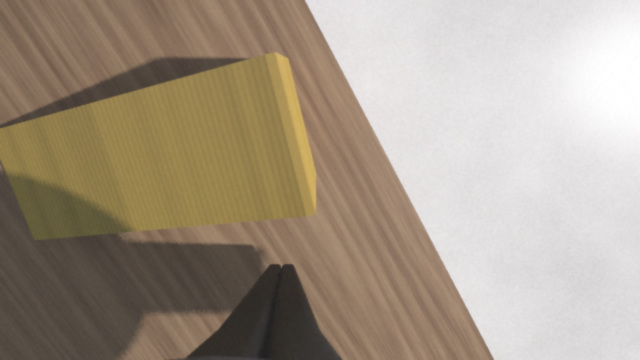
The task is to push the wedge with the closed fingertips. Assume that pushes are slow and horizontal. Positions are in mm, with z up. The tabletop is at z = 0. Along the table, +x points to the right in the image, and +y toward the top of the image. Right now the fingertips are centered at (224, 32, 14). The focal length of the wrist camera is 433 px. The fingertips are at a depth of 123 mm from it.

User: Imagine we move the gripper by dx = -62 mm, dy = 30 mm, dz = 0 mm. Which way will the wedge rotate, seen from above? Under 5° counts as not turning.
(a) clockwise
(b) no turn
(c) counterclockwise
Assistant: a
